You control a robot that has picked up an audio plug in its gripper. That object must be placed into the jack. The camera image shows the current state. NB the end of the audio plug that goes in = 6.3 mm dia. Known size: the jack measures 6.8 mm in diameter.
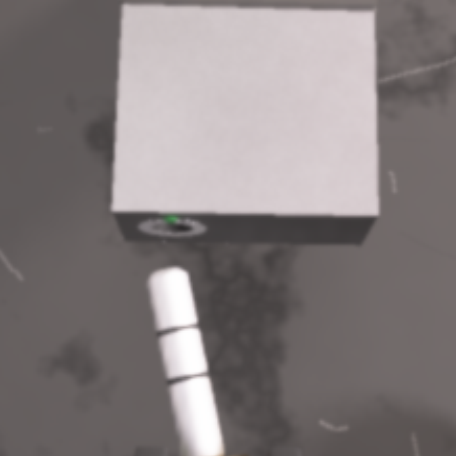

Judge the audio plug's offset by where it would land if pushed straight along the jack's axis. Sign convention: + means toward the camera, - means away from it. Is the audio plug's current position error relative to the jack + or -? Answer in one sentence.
The error is +.
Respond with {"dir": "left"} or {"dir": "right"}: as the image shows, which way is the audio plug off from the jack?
{"dir": "left"}
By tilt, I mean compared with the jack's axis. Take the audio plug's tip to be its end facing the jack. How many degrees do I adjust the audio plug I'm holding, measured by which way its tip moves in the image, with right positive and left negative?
13°
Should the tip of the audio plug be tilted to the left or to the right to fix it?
The tip should be tilted to the right.
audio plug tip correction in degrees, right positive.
13
